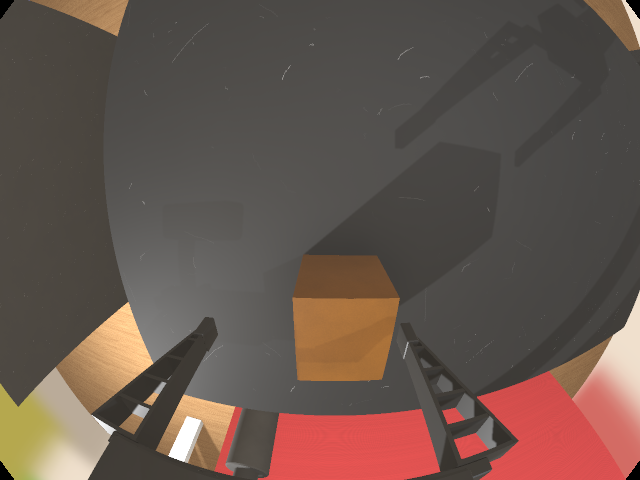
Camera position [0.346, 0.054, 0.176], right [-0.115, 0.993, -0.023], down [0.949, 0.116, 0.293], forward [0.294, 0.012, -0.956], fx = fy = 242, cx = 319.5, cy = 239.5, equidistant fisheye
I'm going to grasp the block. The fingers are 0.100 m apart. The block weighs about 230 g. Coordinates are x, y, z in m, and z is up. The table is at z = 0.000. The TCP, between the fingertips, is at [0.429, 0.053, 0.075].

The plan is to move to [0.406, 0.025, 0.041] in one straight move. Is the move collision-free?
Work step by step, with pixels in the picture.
Path of the gripper's tip: [304, 333] to [267, 262]
Height above the table: 0.075 m to 0.041 m
After 0.015 m, a finger hits the block at [382, 318].
Answer: No

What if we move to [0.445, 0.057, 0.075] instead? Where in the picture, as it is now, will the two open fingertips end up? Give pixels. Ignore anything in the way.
[225, 348] and [396, 353]

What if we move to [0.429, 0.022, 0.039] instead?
[196, 287] and [338, 293]

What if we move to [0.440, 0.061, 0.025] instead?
[252, 300] and [386, 302]

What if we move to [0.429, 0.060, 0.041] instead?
[245, 298] and [395, 300]
